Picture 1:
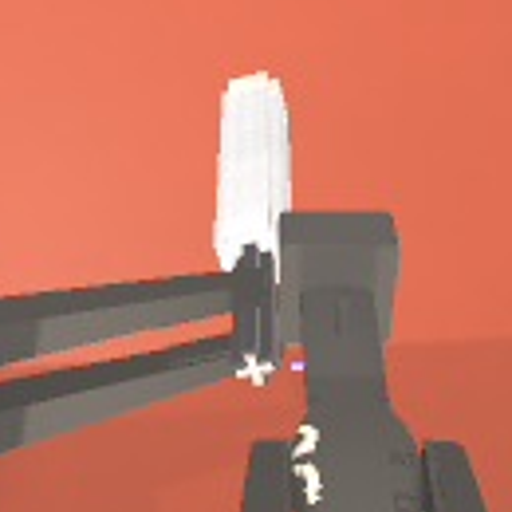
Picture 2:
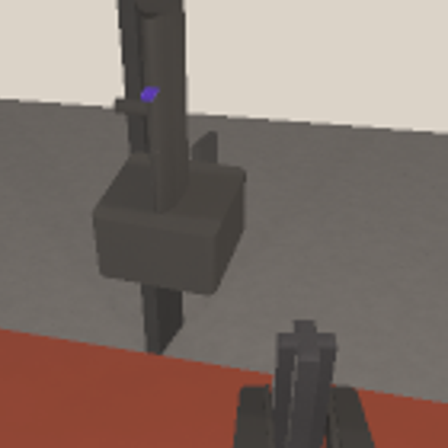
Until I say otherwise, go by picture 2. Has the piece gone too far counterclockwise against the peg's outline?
No
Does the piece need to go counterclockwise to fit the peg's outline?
Yes
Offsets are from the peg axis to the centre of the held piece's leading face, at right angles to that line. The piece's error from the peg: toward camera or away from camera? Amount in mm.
Away from camera, 22 mm.
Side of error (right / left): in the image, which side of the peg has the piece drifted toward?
Left
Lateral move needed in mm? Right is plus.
24 mm
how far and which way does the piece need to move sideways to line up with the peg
24 mm right
